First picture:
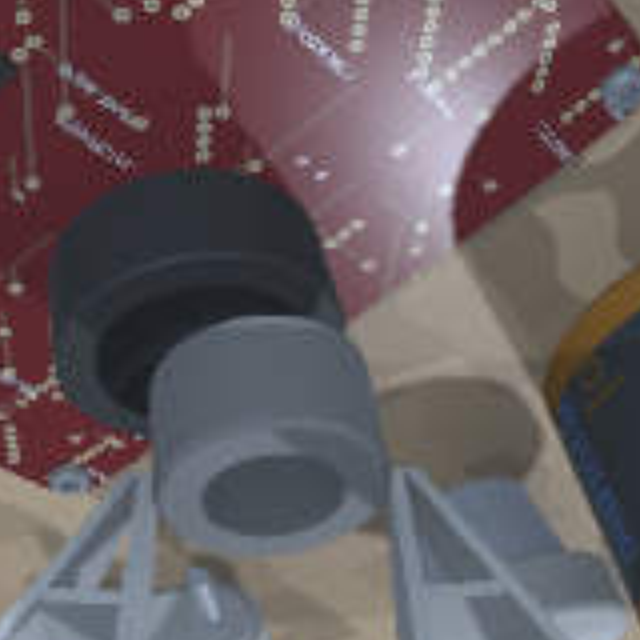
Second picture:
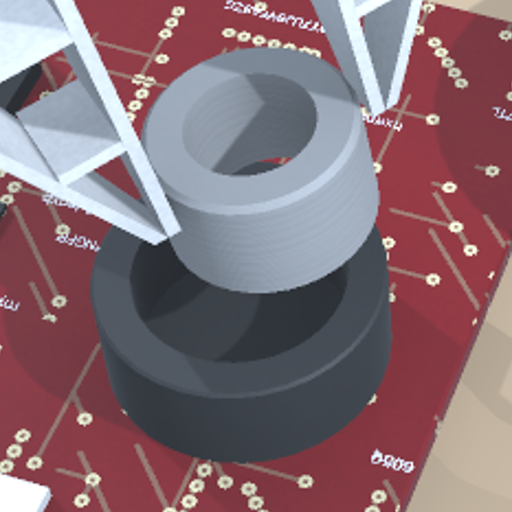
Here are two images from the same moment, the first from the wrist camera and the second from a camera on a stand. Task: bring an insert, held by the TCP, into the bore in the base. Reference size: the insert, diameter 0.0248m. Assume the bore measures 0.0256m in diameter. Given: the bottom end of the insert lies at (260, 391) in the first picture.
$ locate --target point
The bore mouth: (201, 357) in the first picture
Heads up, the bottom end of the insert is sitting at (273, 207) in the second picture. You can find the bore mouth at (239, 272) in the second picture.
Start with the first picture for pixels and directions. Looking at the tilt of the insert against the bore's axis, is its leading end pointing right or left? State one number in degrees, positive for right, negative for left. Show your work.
Leading end at (260, 391)
10 mm back along its center line: (269, 460)
If it were straight, that would be at (277, 462)
The difference has a component of 7.2 px left
At about 9.42 px/mm, that's 7.2 / 9.42 = 0.8 mm
Its rear end leans asin(0.8 / 10) = 5° that way, so its leading end points right
=> 5
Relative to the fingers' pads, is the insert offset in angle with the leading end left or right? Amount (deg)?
left, 5°
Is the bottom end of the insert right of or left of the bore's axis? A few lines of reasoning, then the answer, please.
Leading end at (260, 391), bore at (201, 357)
Gap along the axis ≈ 7.3 mm
Pushed straight in, it lands at (249, 344)
Its miss has a component of 49.8 px right
Scale that way ≈ 8.54 px/mm
Offset = 49.8 / 8.54 = 5.8 mm
=> right
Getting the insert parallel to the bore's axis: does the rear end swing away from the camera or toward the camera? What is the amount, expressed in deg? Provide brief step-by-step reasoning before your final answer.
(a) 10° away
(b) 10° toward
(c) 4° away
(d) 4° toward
Leading end at (260, 391)
10 mm back along its center line: (269, 460)
If it were straight, that would be at (277, 462)
The difference has a component of 3.5 px toward the camera
At about 4.97 px/mm, that's 3.5 / 4.97 = 0.7 mm
Its rear end leans asin(0.7 / 10) = 4° that way, so its leading end points away from the camera
=> c
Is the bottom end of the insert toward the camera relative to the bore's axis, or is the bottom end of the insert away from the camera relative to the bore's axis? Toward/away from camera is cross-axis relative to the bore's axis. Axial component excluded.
toward
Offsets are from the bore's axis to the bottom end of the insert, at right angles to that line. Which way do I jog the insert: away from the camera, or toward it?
away
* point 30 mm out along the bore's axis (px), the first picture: (243, 578)
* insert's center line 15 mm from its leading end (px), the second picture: (249, 124)
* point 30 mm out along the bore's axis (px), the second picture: (216, 108)
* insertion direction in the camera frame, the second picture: [-0.05, 0.64, 0.77]
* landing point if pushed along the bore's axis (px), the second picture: (277, 244)
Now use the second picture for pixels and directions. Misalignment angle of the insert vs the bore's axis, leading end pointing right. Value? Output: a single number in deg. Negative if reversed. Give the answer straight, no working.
6
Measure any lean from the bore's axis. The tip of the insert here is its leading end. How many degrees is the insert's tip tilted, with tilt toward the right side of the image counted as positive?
6°
